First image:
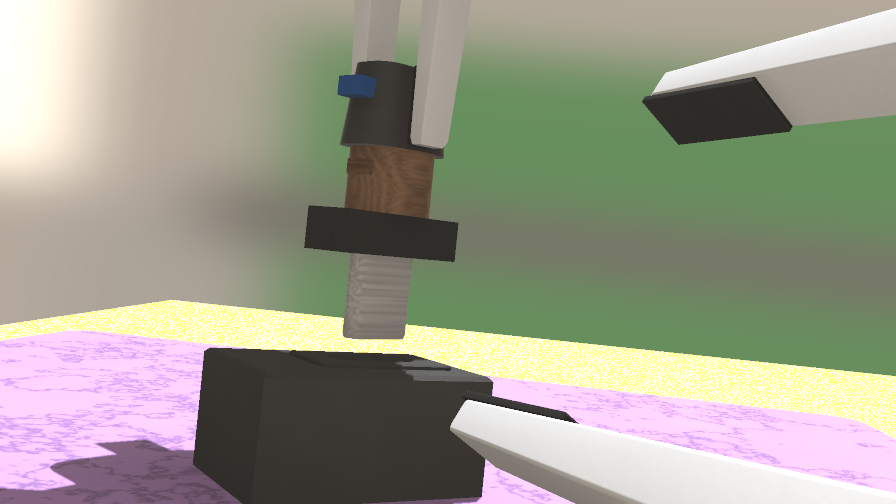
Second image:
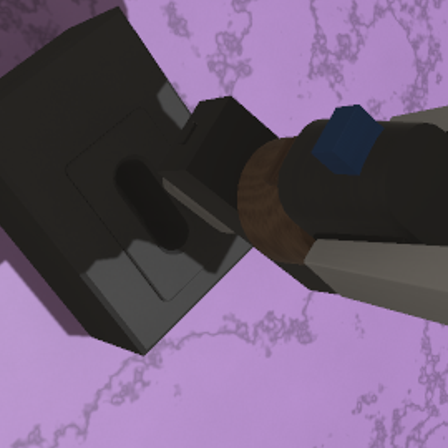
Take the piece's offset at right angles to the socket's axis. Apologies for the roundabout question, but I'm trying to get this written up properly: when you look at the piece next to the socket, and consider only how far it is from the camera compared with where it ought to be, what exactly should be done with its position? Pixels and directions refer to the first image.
Move it closer to the camera
